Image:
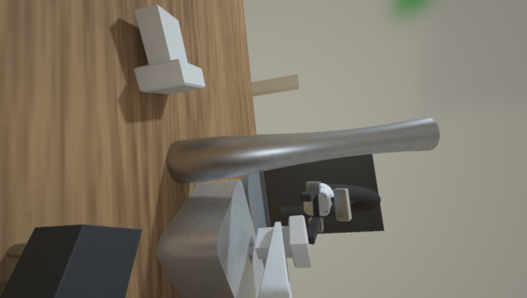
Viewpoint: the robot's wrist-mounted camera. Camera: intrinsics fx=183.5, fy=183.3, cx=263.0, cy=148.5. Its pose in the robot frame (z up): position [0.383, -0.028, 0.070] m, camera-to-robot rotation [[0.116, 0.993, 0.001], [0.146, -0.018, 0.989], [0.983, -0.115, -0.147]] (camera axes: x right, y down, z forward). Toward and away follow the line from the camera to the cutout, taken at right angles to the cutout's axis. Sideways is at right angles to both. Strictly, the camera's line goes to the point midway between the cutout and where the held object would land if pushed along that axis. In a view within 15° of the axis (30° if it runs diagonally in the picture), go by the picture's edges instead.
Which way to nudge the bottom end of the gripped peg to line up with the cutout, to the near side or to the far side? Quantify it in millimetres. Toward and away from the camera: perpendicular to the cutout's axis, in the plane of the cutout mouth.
Can't tell exactly from this view: somewhere between 5.0 mm to the near side and 8.0 mm to the far side. I'd look again from closer, or from another side.
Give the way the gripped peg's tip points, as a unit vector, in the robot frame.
[0.04, 0.04, -1.00]
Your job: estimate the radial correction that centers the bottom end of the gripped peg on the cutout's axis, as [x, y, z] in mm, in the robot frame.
[6.3, 4.1, 0.0]
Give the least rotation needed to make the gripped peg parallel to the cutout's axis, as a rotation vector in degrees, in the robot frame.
[-2, 2, 0]
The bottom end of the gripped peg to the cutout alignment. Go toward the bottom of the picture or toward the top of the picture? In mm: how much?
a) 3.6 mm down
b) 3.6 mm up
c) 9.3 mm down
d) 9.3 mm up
a
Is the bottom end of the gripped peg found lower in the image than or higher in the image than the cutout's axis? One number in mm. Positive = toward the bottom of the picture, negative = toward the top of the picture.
-3.6
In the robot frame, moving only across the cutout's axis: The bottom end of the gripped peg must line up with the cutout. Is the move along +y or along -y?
+y
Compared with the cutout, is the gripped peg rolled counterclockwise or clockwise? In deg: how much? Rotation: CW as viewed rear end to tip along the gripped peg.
0 deg
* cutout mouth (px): (251, 248)
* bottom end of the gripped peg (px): (258, 243)
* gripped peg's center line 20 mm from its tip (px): (284, 241)
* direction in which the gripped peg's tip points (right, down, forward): [-0.97, 0.15, 0.18]
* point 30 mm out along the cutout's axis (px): (290, 247)
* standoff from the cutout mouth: 6.8 mm
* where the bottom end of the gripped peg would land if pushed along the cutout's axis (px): (249, 243)
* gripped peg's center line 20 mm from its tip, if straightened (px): (285, 242)
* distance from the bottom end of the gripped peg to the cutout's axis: 7.6 mm
